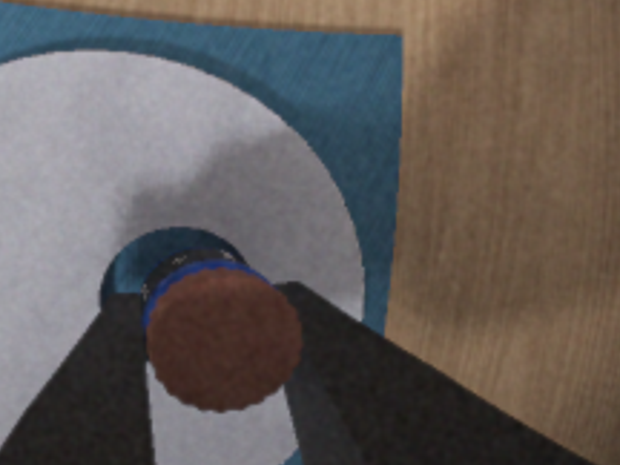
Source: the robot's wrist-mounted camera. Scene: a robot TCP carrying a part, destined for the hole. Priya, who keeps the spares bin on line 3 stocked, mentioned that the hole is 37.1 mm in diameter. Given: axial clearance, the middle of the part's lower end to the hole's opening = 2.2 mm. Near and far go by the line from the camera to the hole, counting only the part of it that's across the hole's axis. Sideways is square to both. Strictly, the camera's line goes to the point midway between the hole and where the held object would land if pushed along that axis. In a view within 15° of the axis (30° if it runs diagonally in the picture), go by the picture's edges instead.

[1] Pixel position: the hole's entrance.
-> (177, 298)
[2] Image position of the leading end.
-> (197, 299)
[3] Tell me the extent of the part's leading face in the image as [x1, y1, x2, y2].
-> [147, 253, 247, 344]
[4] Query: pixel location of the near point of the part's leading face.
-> (177, 257)
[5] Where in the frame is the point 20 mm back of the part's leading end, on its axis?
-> (207, 316)
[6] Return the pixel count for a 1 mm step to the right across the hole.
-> 4.2
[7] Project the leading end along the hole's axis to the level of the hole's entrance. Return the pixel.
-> (196, 297)
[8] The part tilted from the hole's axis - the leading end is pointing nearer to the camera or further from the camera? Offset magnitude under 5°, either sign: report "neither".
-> neither
